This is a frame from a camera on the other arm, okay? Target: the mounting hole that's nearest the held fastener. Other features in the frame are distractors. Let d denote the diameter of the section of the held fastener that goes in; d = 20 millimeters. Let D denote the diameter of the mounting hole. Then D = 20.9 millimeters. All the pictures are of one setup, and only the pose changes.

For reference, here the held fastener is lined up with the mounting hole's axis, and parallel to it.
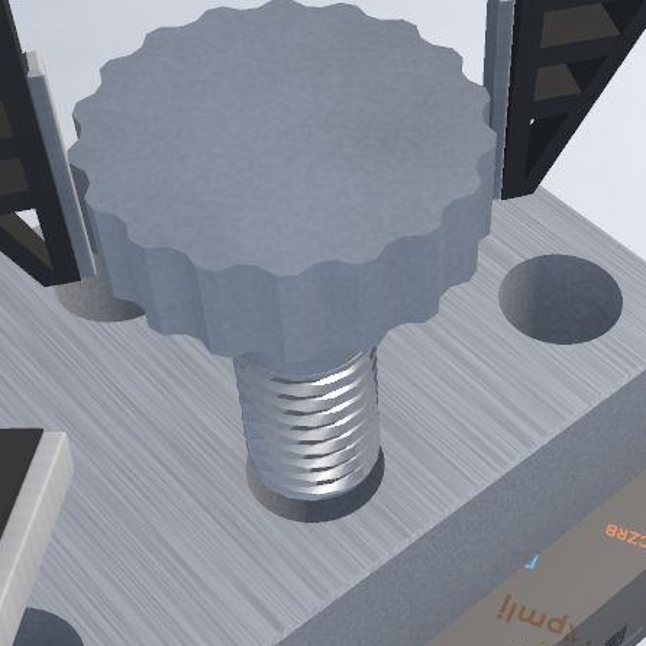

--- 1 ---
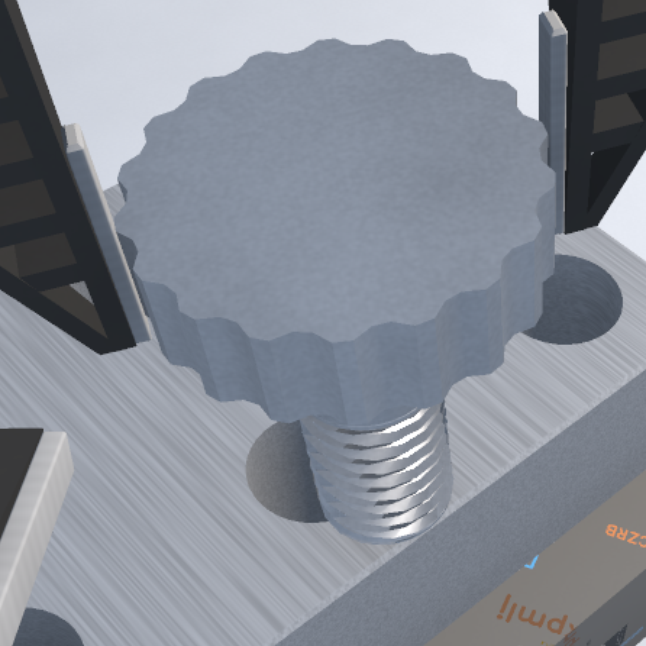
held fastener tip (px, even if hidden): (385, 490)
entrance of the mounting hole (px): (315, 465)
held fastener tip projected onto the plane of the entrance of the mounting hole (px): (386, 507)
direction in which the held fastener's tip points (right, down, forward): [0.06, 0.60, 0.80]
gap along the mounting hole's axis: 0.44 cm

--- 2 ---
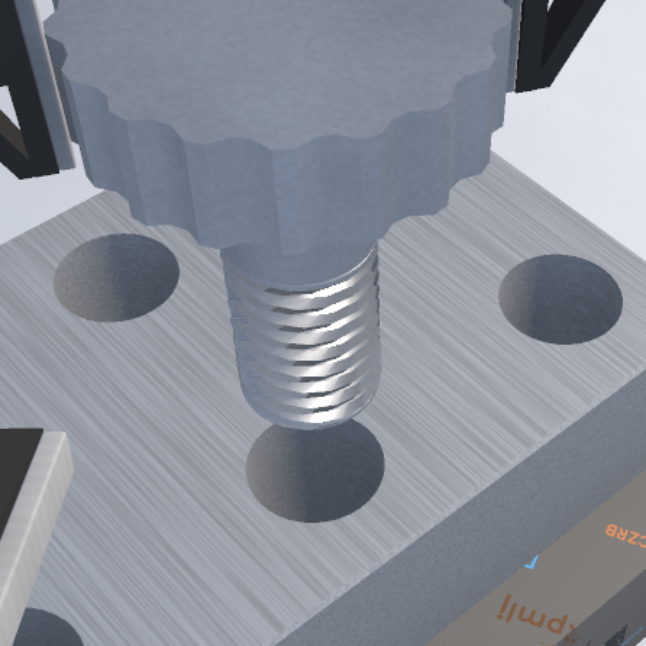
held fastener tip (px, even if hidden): (310, 378)
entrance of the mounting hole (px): (315, 465)
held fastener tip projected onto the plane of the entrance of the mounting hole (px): (318, 465)
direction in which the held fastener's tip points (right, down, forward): [-0.03, 0.62, 0.78]
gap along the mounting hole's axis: 2.01 cm

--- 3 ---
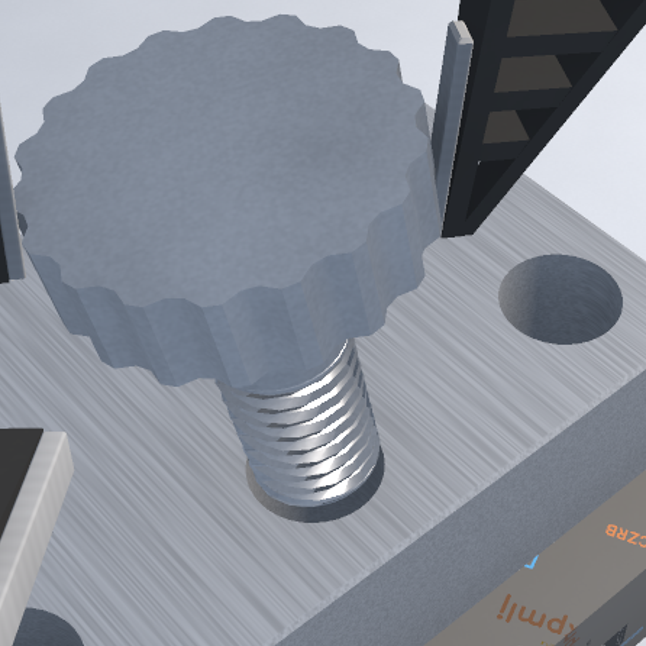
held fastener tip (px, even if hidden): (316, 454)
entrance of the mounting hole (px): (315, 465)
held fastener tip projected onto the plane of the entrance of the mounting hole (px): (317, 464)
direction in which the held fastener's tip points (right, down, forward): [0.10, 0.59, 0.80]
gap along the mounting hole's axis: 0.26 cm

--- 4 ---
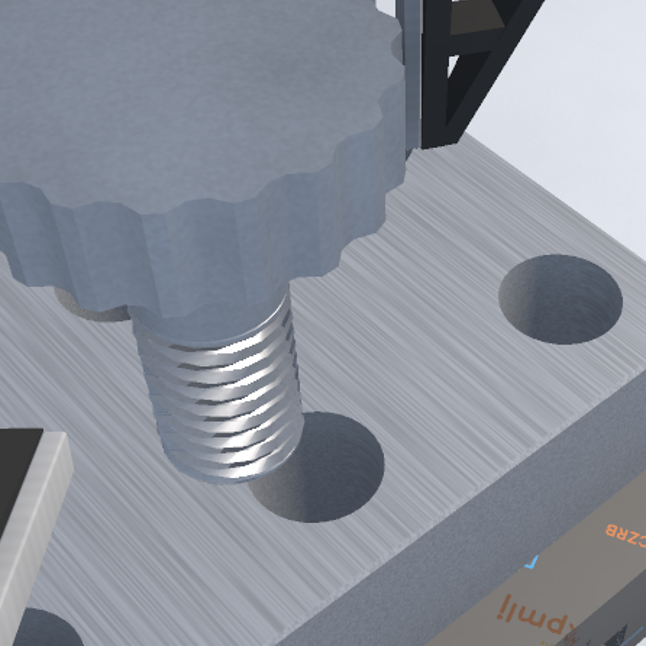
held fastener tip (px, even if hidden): (232, 430)
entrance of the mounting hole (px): (315, 465)
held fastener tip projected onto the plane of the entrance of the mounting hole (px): (245, 506)
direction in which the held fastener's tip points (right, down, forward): [-0.02, 0.63, 0.78]
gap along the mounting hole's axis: 1.80 cm

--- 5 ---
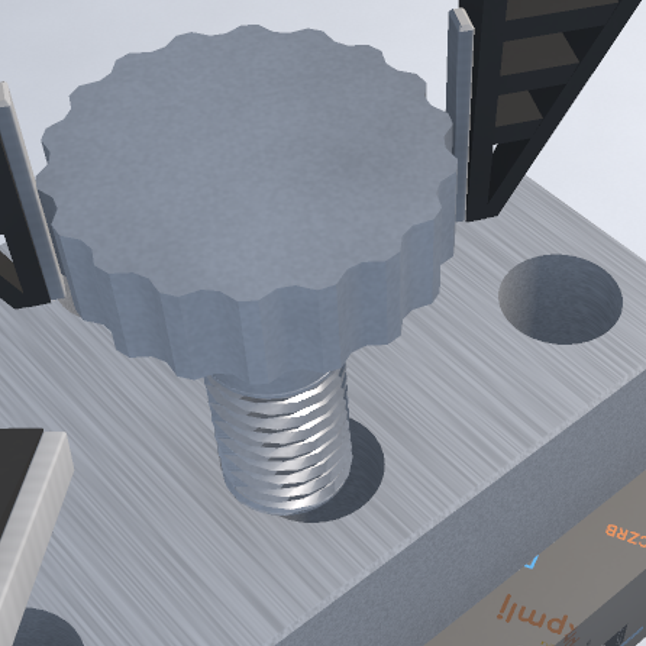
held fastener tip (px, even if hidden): (286, 464)
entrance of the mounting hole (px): (315, 465)
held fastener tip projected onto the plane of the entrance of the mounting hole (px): (286, 465)
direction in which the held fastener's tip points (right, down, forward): [-0.02, 0.62, 0.78]
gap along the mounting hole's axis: 0.01 cm

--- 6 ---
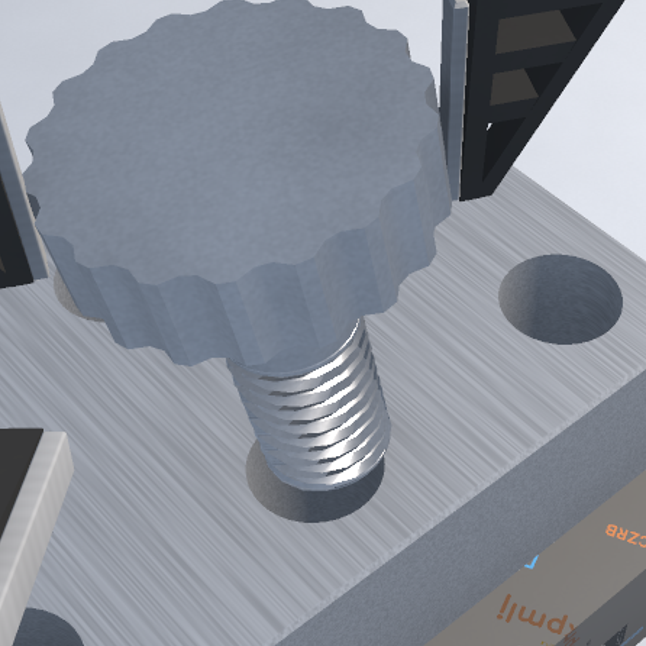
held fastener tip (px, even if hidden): (327, 439)
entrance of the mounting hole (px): (315, 465)
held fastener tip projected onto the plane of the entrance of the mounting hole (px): (328, 455)
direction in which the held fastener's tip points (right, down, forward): [0.11, 0.59, 0.80]
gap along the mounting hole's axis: 0.39 cm

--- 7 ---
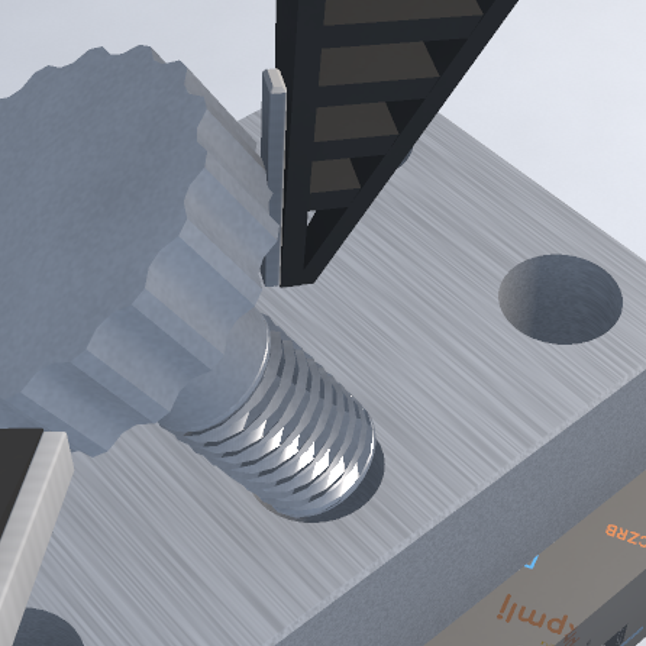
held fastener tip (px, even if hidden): (319, 457)
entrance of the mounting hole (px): (315, 465)
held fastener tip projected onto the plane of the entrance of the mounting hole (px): (322, 486)
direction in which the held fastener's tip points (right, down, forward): [0.46, 0.45, 0.77]
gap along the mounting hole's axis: 0.73 cm
